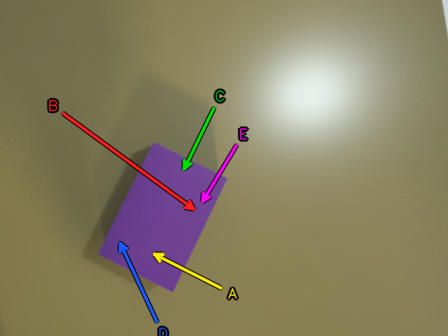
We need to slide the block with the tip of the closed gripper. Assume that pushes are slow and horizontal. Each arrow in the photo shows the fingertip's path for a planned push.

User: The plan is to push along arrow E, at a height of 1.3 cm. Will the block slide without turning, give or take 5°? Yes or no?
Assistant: No
